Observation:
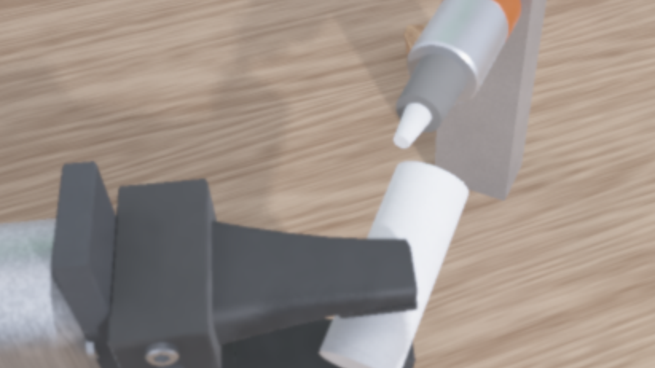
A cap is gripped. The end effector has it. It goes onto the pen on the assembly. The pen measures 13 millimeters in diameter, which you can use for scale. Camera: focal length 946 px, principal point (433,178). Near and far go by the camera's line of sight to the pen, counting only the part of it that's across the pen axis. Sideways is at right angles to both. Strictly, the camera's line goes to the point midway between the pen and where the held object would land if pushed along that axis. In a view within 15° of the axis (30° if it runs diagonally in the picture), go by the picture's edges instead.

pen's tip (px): (401,141)
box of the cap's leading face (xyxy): [397, 160, 468, 197]
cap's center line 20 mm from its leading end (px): (400,260)
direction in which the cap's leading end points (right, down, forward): [0.35, -0.87, 0.34]
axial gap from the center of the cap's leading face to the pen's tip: 0.0082 m
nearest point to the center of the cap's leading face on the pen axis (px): (387,165)
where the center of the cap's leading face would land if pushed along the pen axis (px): (446,155)
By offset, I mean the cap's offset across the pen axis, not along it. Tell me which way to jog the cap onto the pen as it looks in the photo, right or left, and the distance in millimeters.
Left, 10.4 millimeters
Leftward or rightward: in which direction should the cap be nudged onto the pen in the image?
Leftward
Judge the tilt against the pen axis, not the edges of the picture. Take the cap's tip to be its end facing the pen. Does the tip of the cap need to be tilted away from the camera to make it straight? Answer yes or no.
yes
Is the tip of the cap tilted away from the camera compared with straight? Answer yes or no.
no
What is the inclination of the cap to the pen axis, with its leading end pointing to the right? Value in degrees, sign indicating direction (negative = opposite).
-7
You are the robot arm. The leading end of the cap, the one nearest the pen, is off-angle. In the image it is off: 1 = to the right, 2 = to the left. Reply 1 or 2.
2
